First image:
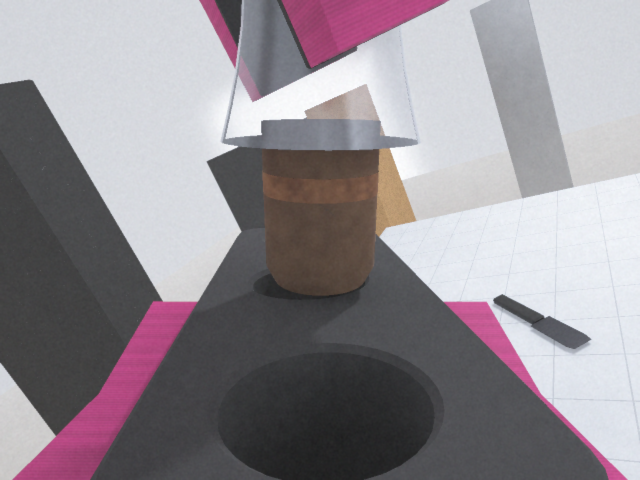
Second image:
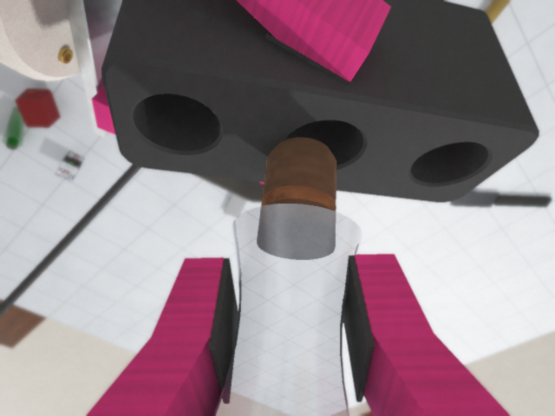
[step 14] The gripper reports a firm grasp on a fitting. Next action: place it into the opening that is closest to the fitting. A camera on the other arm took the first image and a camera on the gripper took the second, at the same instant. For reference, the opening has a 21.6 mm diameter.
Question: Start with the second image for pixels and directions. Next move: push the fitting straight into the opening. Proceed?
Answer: No. Tilt the fitting's tail end 6° right, pivoting on its tip. Move the fitting 6.2 mm right. Then push it straight in.
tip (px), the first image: (320, 276)
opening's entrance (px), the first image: (308, 278)
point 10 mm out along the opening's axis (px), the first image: (306, 227)
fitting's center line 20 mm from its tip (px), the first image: (320, 163)
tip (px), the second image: (302, 156)
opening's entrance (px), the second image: (324, 148)
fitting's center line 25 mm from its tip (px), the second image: (296, 239)
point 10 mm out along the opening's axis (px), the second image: (326, 179)
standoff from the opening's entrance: 2.2 mm
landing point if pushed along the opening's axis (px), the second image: (301, 149)
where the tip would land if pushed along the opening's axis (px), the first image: (320, 287)
